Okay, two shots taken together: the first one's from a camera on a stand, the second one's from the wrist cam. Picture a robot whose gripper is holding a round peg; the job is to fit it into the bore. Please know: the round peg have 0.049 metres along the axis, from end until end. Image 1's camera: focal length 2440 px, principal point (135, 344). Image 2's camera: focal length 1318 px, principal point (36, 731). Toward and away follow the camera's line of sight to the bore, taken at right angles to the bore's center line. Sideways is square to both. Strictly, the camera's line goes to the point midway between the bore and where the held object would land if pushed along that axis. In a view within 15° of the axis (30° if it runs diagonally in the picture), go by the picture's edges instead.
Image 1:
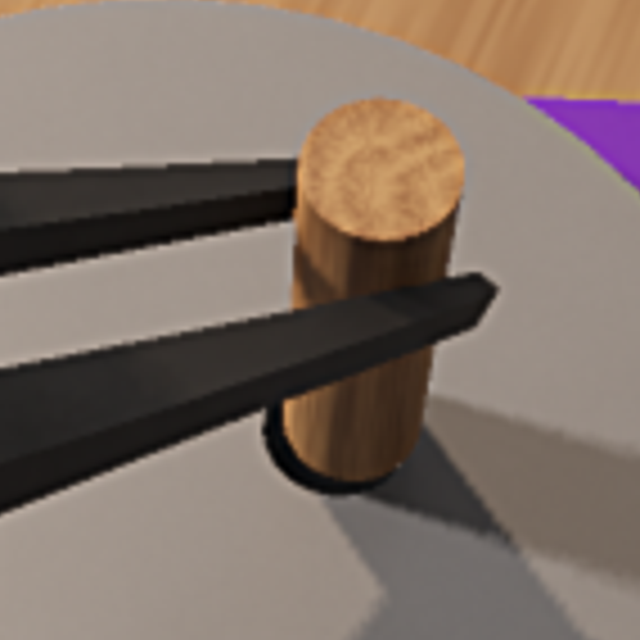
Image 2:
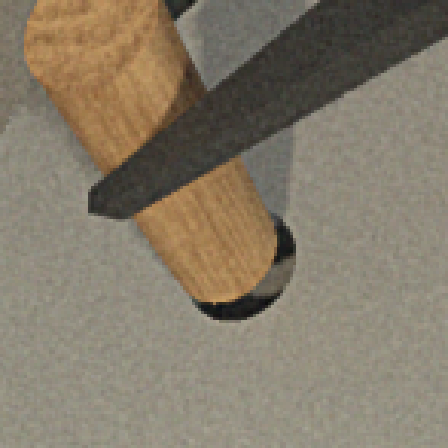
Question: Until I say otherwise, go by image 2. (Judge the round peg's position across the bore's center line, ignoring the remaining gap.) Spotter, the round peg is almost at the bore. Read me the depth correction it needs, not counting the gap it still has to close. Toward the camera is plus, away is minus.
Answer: +1.5 mm
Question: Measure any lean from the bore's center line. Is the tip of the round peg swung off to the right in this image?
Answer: No.
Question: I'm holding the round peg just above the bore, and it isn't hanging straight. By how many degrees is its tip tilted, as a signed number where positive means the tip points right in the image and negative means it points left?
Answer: -5°
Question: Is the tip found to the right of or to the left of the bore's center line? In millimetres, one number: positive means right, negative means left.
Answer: -0.4
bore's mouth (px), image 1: (335, 431)
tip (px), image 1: (352, 417)
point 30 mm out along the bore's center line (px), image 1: (359, 271)
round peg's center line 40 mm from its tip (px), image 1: (375, 221)
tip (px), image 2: (223, 250)
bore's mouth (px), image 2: (239, 265)
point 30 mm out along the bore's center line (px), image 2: (153, 162)
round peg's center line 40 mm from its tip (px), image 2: (121, 78)
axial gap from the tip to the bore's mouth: 3.0 mm
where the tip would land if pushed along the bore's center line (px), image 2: (231, 259)
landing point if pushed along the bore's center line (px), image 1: (350, 432)
